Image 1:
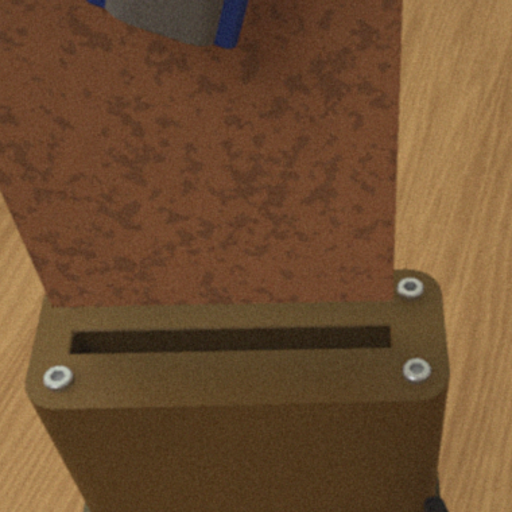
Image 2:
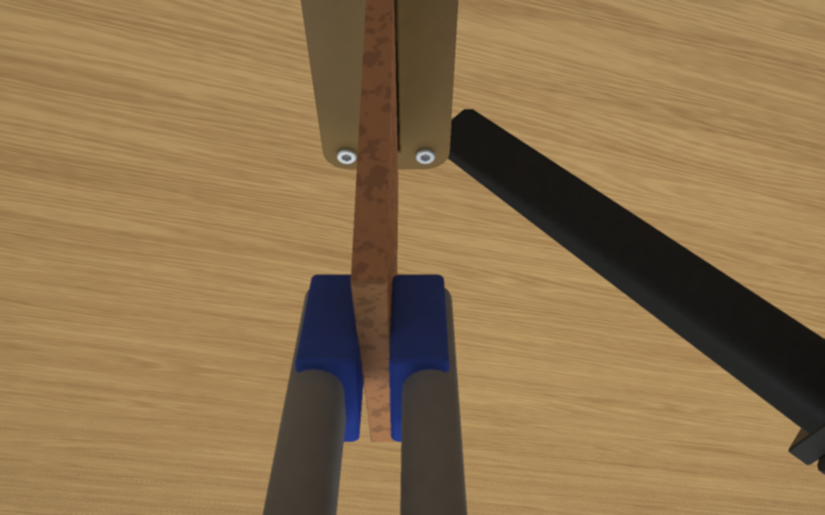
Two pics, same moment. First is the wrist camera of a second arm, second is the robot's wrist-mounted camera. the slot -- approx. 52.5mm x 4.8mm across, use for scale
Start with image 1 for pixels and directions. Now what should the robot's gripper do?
It's lined up and straight, so slide it straight in.
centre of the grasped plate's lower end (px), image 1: [224, 294]
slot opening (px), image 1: [232, 338]
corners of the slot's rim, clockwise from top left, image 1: [73, 330], [390, 324], [391, 346], [69, 353]
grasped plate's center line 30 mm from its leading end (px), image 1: [191, 125]
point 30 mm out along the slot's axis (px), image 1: [203, 191]
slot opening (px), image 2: [386, 61]
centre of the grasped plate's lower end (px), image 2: [385, 96]
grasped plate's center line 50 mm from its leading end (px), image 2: [378, 325]
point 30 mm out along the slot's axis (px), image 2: [382, 175]
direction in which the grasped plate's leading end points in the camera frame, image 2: [0.00, -0.82, 0.57]
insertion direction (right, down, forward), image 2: [0.00, -0.82, 0.57]
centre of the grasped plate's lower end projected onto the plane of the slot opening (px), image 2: [386, 60]
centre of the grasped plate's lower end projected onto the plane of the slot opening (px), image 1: [233, 338]

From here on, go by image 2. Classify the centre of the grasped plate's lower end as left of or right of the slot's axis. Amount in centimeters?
0.00 cm

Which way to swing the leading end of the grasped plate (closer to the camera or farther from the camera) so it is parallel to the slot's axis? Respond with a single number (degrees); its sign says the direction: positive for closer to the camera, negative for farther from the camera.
0
